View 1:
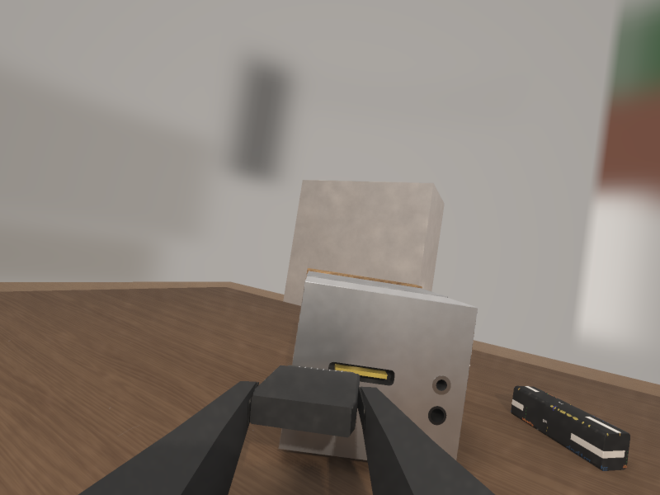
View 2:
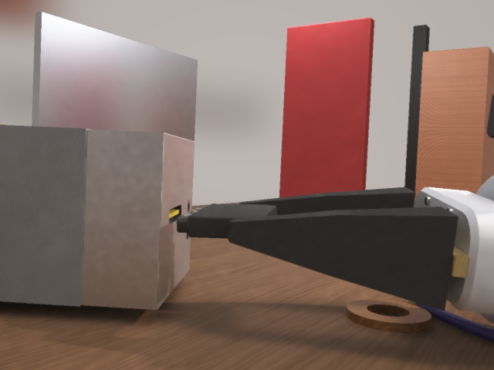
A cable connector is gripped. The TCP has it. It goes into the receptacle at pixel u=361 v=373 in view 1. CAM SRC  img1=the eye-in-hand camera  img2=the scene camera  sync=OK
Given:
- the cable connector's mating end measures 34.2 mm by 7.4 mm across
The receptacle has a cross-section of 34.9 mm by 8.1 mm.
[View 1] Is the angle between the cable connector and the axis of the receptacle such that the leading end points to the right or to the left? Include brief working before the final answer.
Leading end at (320, 376)
30 mm back along its center line: (307, 401)
If it were straight, that would be at (321, 407)
The difference has a component of 12.8 px to the left
At about 2.65 px/mm, that's 12.8 / 2.65 = 4.8 mm
Its rear end leans asin(4.8 / 30) = 9° that way, so its leading end points to the right
Final answer: Right
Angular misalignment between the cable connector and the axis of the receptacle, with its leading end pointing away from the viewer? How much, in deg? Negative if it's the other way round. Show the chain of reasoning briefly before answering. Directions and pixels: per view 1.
Leading end at (320, 376)
30 mm back along its center line: (307, 401)
If it were straight, that would be at (321, 407)
The difference has a component of 8.7 px toward the viewer
At about 2.65 px/mm, that's 8.7 / 2.65 = 3.3 mm
Its rear end leans asin(3.3 / 30) = 6° that way, so its leading end points away from the viewer
Final answer: 6
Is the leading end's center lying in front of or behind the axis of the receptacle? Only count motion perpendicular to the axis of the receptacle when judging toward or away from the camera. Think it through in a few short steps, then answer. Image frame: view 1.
View 1: leading end at (320, 376), receptacle at (361, 373)
View 2: leading end at (189, 218), receptacle at (175, 213)
Let g be the gap along the axis, d the offset away from view 1's camera, and s the offset to the right in view 1
s ≈ -20.2 mm
In view 1 it looks -5.7 mm out along the axis: 0.38 g + 0.91 d + 0.14 s = -5.7
In view 2 it looks 6.9 mm out along the axis: 0.98 g + 0.09 d + 0.17 s = 6.9
Solving: g = 11.3 mm, d = -7.9 mm
Final answer: In front
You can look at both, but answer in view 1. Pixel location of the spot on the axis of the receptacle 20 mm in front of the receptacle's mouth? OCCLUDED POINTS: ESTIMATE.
(367, 391)
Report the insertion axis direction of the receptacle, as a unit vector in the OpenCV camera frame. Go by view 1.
[-0.04, 0.02, 1.00]
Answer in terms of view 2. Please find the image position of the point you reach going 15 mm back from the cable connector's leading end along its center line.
(217, 219)
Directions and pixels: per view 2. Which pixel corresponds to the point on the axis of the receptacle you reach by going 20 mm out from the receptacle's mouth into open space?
(211, 215)
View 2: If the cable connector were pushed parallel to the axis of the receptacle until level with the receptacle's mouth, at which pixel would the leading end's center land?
(167, 217)
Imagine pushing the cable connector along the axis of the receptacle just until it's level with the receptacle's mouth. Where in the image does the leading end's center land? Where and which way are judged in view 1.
(320, 367)
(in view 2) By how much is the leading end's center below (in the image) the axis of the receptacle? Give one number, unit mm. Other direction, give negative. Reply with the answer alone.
2.3
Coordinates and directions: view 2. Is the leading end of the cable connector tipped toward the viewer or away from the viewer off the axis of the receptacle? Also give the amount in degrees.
11° away
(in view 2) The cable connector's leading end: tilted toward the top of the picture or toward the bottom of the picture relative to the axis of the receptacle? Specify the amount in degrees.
1° down
